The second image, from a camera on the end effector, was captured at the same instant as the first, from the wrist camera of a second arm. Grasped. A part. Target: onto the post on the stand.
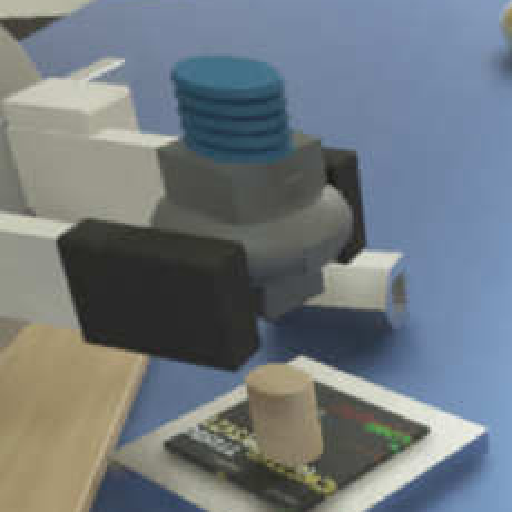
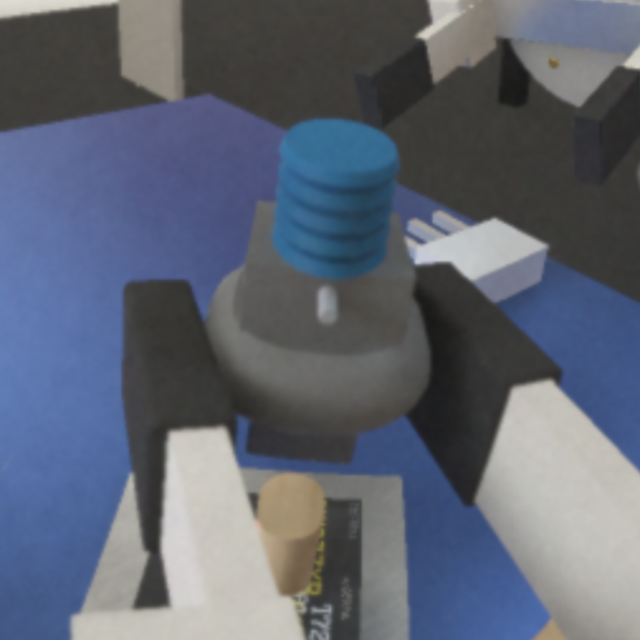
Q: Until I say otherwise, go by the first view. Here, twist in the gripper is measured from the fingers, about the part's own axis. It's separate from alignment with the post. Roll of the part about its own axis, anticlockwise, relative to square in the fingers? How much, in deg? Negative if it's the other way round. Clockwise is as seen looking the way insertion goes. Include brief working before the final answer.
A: Across its bottom, its midline runs from [233, 307] to [293, 277]
Square in the fingers, that would run from [243, 310] to [284, 274]
So it's rolled about 19° clockwise
=> -19
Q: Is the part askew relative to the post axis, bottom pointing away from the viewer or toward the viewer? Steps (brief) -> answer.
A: Bottom at [264, 292]
30 mm back along its center line: [239, 148]
If it were straight, that would be at [239, 143]
The difference has a component of 4.0 px toward the viewer
At about 1.55 px/mm, that's 4.0 / 1.55 = 2.6 mm
Its upper end leans asin(2.6 / 30) = 5° that way, so its bottom points away from the viewer
=> Away
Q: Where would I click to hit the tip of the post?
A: [278, 378]
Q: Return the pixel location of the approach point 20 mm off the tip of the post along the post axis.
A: [263, 290]
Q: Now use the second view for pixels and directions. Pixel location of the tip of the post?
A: [290, 505]
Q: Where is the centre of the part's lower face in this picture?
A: [301, 419]
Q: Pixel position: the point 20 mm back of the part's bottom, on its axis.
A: [319, 307]
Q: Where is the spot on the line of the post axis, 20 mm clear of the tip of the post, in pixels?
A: [301, 419]
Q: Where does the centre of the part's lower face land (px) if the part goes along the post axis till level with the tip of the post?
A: [290, 504]
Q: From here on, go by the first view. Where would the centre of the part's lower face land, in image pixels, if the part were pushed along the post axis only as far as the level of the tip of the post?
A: [279, 378]
